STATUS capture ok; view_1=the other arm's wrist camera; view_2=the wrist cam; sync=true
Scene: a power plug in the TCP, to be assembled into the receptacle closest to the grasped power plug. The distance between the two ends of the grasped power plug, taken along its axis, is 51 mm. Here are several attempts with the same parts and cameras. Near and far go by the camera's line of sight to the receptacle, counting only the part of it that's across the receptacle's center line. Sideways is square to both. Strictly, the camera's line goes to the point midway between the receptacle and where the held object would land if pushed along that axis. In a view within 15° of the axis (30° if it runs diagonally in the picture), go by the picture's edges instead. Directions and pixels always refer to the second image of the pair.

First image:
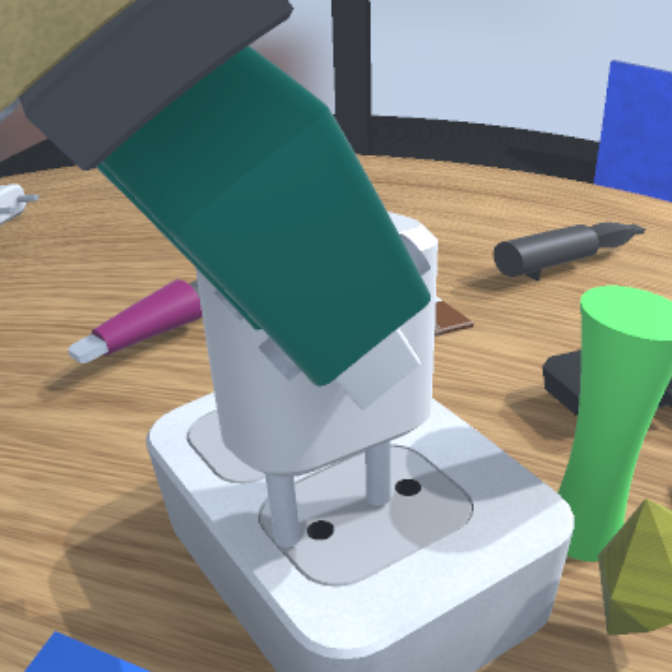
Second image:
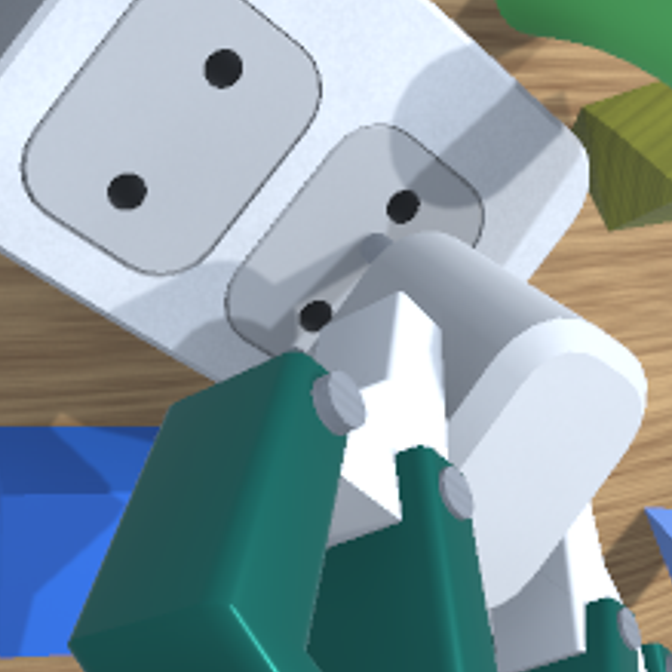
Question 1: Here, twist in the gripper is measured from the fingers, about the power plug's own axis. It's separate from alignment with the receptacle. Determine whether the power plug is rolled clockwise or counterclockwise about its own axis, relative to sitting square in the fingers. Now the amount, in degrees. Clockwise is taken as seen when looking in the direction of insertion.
counterclockwise, 9.3 deg

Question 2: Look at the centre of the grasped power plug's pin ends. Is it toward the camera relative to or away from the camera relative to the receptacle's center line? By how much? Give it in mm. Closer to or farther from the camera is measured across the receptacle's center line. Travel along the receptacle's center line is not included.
away, 2 mm

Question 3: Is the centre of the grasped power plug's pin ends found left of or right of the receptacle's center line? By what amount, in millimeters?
left, 6 mm
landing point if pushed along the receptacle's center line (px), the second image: [329, 301]

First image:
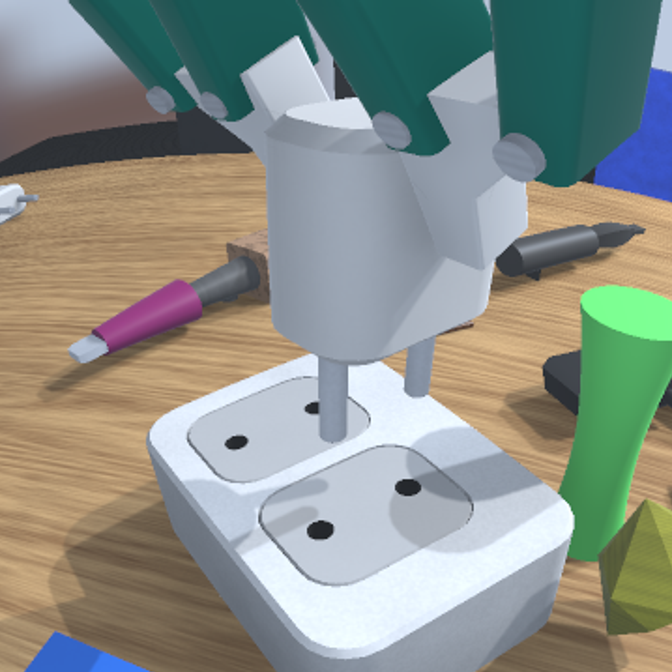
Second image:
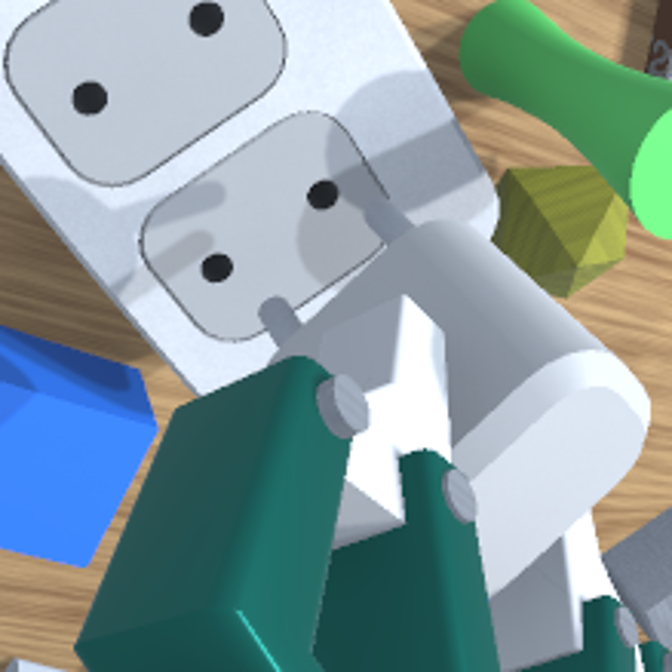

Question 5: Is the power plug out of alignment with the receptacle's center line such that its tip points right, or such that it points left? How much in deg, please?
left, 3.7 deg

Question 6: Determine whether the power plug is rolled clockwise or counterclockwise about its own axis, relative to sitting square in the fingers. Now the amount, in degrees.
counterclockwise, 0.1 deg

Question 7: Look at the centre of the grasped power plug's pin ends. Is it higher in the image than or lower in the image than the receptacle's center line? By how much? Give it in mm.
higher, 4 mm

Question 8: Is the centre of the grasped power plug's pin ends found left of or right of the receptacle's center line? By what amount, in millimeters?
right, 3 mm
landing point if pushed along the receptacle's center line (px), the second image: [287, 205]
